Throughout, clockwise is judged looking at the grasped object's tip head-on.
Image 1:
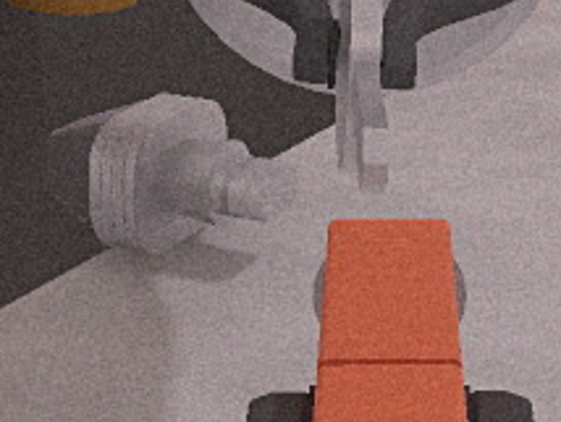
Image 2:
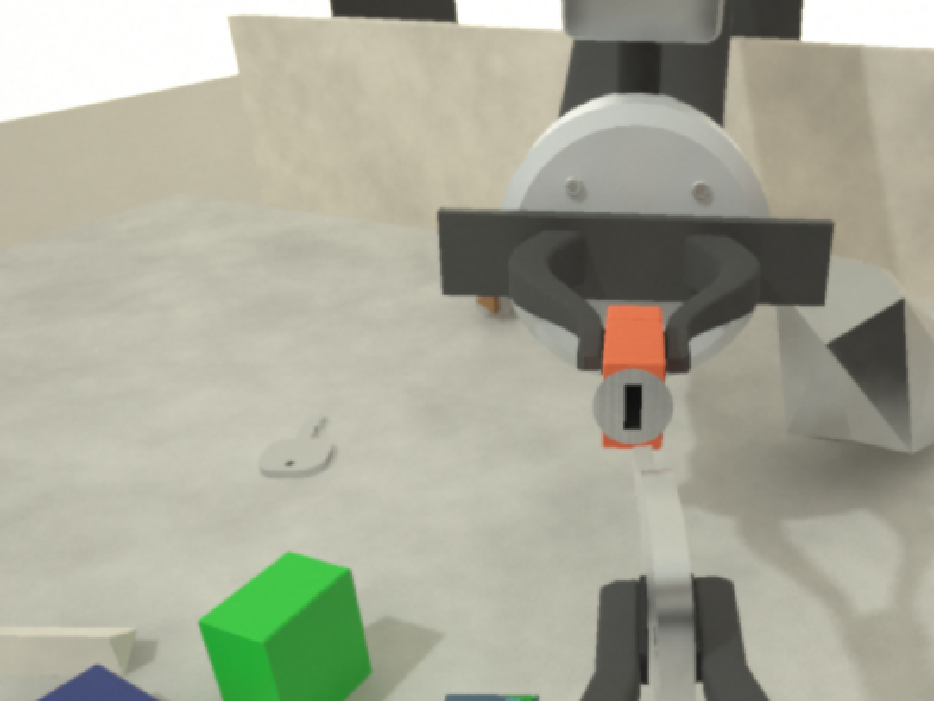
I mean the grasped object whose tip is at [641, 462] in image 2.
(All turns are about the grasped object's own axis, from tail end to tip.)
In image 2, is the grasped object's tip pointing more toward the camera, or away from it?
Away
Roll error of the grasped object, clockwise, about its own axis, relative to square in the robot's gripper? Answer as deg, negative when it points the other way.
-1
